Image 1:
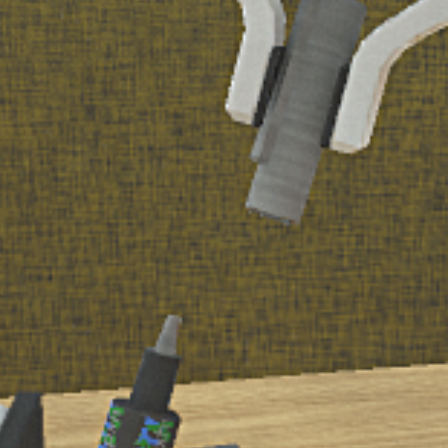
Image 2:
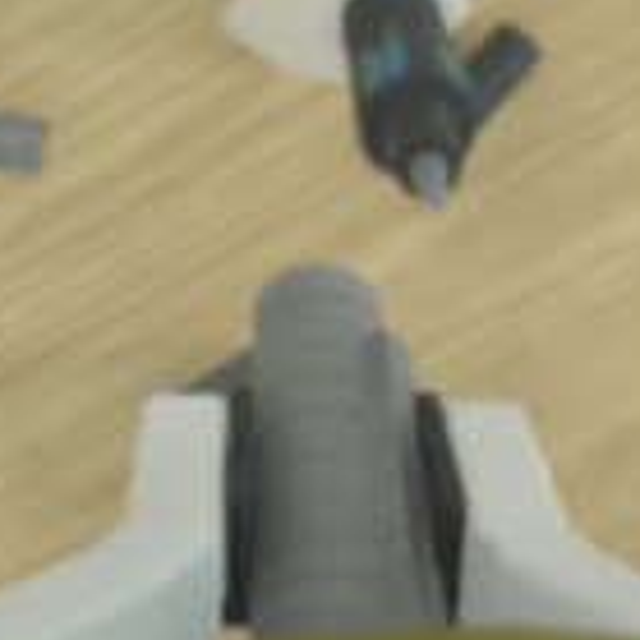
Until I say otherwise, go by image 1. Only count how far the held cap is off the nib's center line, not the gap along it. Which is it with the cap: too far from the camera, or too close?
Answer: Too close to the camera, 4 mm.

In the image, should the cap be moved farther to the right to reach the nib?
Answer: No

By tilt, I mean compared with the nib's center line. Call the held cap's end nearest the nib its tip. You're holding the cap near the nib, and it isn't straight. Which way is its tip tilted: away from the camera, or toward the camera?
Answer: toward

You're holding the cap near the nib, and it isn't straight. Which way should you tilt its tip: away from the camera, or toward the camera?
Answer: away

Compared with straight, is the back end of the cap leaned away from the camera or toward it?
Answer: Away from the camera
